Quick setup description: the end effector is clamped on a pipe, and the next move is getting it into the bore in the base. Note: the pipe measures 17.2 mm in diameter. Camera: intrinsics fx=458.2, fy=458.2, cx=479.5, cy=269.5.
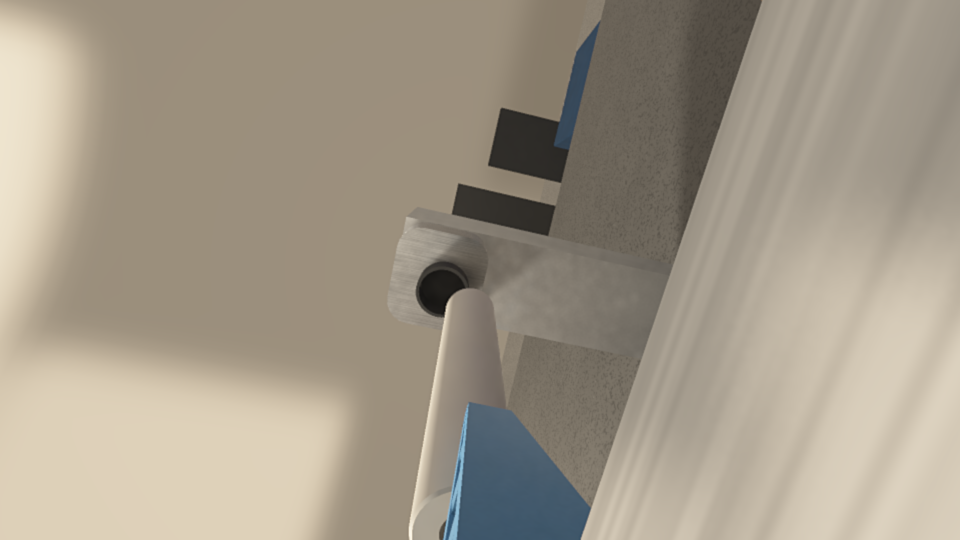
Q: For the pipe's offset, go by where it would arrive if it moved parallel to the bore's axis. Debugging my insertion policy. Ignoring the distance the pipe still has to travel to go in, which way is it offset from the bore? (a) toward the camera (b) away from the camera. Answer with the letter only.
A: b
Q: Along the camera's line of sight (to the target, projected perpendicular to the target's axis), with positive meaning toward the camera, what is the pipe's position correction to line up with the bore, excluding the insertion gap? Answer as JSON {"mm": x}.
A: {"mm": 1.8}
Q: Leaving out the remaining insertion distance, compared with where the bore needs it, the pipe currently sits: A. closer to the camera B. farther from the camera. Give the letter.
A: B
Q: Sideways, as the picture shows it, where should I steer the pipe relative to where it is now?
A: Further left
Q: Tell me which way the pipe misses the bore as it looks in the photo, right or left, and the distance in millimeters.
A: Right, 10.9 millimeters
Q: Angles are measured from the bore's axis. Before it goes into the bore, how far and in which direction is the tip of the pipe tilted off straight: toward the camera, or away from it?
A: 1.8° toward the camera
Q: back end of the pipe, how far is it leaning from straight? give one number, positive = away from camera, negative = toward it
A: +1.8°
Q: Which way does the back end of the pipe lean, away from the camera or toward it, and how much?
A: Away from the camera, 1.8 degrees.
